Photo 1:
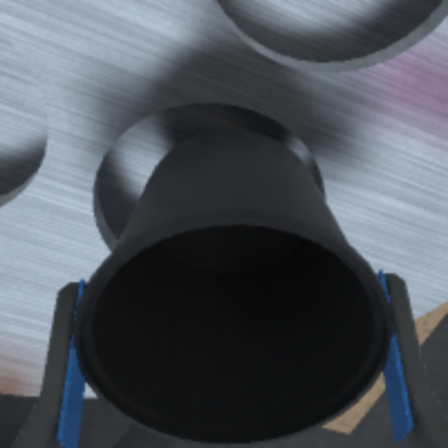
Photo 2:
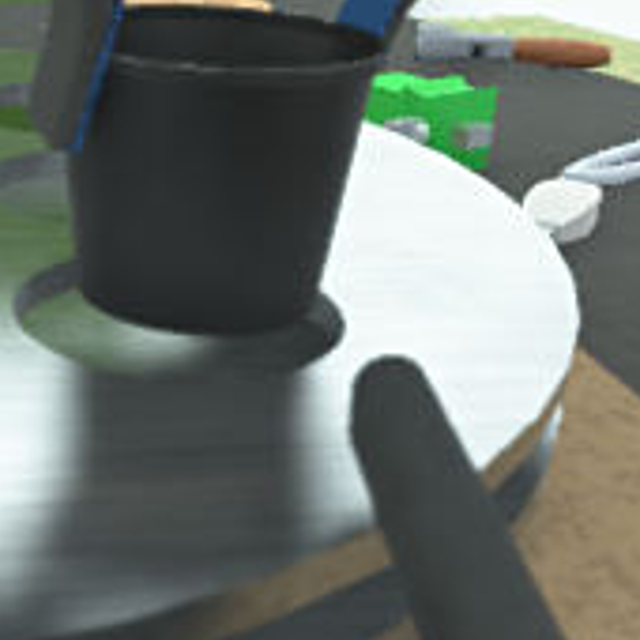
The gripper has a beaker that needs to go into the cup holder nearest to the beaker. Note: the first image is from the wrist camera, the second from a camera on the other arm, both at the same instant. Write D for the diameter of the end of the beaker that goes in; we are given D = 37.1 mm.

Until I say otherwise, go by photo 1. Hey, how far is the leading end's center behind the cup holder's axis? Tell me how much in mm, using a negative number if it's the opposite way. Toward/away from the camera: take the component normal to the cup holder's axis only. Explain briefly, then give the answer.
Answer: Photo 1: leading end at (231, 208), cup holder at (210, 209)
Photo 2: leading end at (196, 287), cup holder at (178, 308)
Let g be the gap along the axis, d the offset away from photo 1's camera, and s the offset to the right in photo 1
s ≈ 4.5 mm
In photo 1 it looks -0.5 mm out along the axis: 0.56 g + 0.83 d - 0.03 s = -0.5
In photo 2 it looks 3.4 mm out along the axis: 0.92 g - 0.31 d + 0.23 s = 3.4
Solving: g = 2.0 mm, d = -1.8 mm
So: -1.8
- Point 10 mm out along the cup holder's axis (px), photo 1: (209, 237)
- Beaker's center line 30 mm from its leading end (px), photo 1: (233, 306)
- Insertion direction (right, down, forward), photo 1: [-0.04, -0.52, 0.86]
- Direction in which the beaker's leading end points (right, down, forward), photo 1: [-0.04, -0.51, 0.86]
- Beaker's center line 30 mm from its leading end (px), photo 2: (211, 97)
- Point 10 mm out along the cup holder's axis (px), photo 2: (182, 246)
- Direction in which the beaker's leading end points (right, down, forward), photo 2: [-0.05, 0.93, 0.36]
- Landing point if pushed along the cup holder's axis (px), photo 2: (195, 299)
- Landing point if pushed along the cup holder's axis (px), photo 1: (230, 203)

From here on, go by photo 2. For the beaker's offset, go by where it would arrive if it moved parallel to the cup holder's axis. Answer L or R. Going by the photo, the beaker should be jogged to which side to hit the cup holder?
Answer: L

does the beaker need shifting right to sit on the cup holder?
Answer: no
